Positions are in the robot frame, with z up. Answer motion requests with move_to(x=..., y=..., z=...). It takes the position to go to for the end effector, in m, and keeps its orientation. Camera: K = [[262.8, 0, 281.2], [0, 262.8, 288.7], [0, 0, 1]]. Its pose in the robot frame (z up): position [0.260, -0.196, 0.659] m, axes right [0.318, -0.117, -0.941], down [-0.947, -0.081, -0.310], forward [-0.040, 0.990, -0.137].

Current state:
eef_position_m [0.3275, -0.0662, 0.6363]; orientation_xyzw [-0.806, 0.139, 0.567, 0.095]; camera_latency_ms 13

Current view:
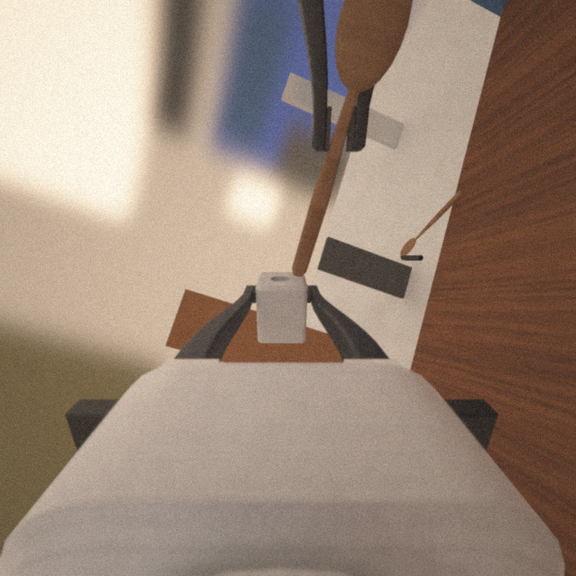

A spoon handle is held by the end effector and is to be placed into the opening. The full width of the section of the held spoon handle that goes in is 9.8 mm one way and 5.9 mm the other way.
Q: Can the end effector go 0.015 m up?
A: move_to(x=0.3275, y=-0.0662, z=0.6513)

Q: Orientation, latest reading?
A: [-0.806, 0.139, 0.567, 0.095]
